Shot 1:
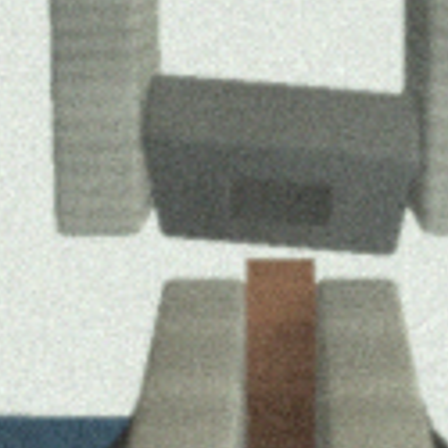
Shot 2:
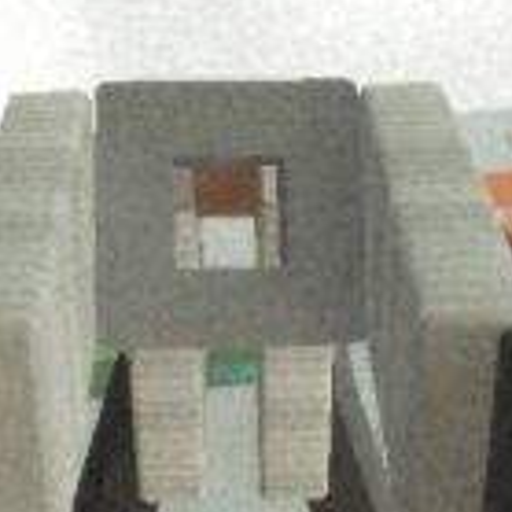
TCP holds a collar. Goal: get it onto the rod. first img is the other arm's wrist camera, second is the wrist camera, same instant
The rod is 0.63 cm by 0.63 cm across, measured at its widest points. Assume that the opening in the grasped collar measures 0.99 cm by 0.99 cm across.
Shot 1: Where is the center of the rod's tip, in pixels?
(280, 263)
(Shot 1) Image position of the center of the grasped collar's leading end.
(278, 202)
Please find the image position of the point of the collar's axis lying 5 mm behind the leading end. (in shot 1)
(283, 153)
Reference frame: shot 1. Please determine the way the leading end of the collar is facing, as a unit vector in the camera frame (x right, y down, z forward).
[-0.09, 0.94, -0.33]
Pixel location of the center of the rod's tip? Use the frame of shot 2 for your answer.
(226, 184)
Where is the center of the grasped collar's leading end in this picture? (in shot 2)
(224, 219)
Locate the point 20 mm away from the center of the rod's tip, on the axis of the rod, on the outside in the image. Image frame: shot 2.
(226, 200)
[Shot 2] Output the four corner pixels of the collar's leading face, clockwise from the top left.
(93, 94), (346, 91), (357, 344), (97, 351)
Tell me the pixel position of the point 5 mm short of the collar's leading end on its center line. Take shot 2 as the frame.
(229, 213)
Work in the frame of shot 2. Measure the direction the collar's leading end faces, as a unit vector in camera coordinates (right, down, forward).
[-0.07, 0.20, 0.98]
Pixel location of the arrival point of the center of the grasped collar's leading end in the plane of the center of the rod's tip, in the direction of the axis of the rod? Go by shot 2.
(225, 214)
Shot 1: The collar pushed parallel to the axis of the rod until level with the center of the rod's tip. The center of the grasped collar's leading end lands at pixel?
(278, 259)
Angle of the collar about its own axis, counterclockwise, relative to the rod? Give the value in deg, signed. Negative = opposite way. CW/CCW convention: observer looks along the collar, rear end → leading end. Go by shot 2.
0
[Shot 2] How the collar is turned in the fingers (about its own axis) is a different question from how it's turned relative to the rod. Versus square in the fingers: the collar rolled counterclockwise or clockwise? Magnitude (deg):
counterclockwise, 1°
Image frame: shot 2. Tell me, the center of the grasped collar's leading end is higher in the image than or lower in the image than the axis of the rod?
lower
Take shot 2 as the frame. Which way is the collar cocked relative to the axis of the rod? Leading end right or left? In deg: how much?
left, 5°
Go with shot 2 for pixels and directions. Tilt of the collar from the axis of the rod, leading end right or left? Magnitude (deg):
left, 5°
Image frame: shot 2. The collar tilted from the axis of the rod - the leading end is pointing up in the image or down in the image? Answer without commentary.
down
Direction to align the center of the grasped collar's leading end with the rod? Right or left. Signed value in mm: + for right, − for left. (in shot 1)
0.2
